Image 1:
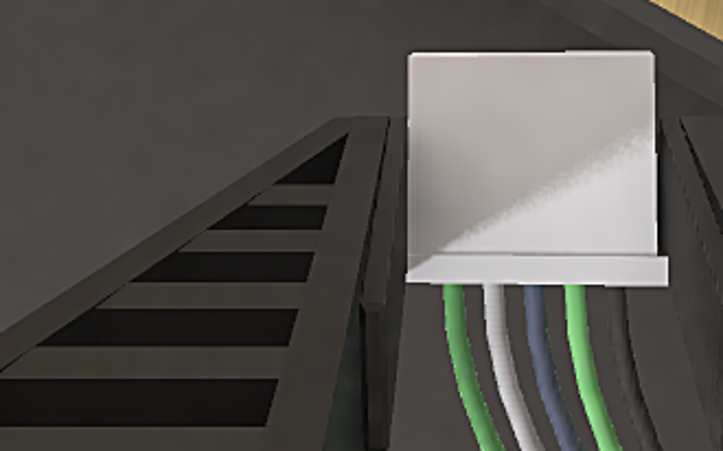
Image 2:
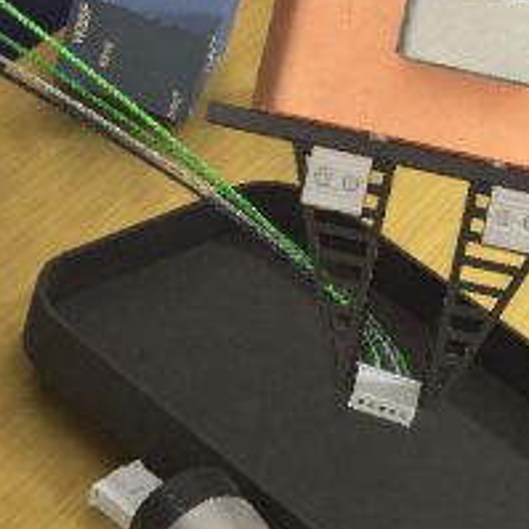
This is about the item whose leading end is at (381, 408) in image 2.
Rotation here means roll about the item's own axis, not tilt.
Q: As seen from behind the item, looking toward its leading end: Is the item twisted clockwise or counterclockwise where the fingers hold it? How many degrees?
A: counterclockwise, 6 deg
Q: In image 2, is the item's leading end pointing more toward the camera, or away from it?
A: toward
